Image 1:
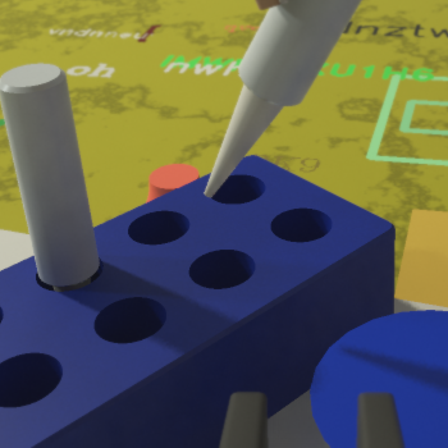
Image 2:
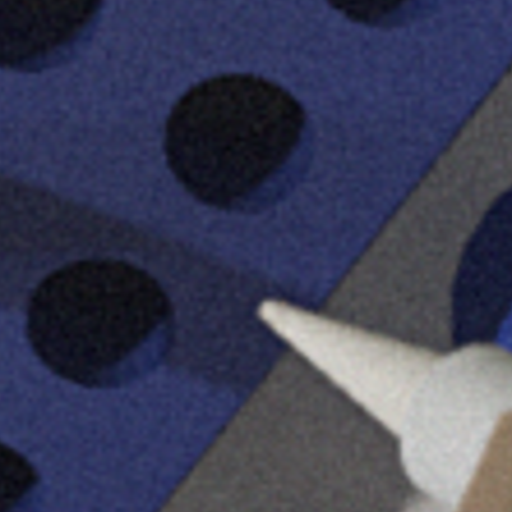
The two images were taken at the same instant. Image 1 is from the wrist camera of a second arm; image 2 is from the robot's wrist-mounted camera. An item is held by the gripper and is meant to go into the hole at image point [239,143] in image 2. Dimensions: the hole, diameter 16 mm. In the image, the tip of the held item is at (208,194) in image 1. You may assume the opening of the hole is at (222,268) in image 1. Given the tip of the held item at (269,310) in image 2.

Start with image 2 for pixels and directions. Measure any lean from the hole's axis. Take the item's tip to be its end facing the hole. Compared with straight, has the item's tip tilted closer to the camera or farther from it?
Closer to the camera.

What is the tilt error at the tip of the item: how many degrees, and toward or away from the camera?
3° toward the camera

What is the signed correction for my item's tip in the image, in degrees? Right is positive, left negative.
29°

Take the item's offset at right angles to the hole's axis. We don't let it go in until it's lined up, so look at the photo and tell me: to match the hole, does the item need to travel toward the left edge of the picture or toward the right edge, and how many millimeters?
Toward the left edge, 1 mm

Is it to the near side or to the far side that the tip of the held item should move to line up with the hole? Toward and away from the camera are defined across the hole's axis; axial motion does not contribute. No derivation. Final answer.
near side
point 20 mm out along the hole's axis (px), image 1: (215,197)
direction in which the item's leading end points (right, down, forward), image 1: [-0.46, 0.74, 0.49]
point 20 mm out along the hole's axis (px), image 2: (247,201)
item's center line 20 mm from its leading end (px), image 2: (390,378)
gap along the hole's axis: 26 mm
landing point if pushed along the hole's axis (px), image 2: (256,223)
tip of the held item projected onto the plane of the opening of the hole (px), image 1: (218,292)
